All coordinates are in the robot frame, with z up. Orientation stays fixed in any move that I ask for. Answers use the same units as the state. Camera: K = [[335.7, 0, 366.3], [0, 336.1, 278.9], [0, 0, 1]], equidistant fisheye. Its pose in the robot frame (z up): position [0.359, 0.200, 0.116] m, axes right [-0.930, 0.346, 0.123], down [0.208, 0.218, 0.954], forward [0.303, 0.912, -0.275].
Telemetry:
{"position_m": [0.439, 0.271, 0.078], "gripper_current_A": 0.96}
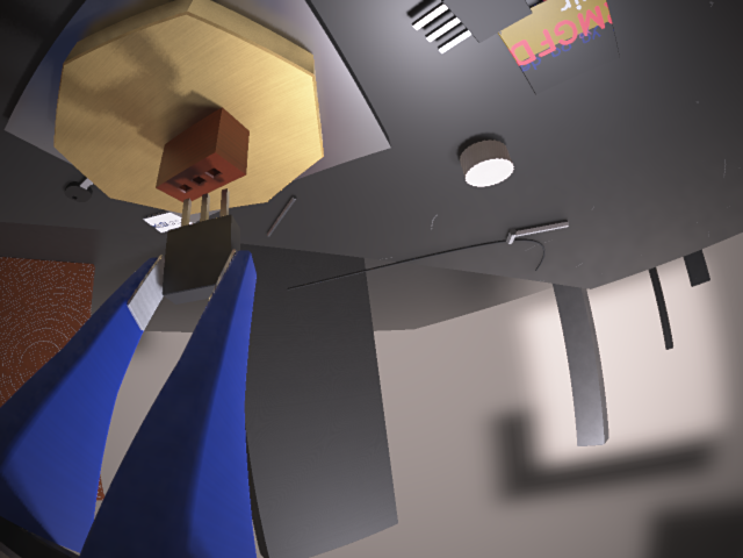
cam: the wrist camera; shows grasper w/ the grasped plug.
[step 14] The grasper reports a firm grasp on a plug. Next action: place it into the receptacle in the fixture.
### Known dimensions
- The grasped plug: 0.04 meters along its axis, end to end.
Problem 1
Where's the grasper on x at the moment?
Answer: 0.439
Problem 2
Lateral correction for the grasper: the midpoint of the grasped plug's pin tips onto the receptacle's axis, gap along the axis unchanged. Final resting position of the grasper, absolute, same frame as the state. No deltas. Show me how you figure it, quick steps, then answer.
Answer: Now at [0.439, 0.271, 0.078]
Move by [0.000, -0.005, 0.000]
x: 0.439 + 0.000 = 0.439
y: 0.271 - 0.005 = 0.266
z: 0.078 + 0.000 = 0.078
Final answer: [0.439, 0.266, 0.078]
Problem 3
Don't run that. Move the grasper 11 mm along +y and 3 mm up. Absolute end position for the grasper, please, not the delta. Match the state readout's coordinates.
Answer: [0.439, 0.282, 0.081]
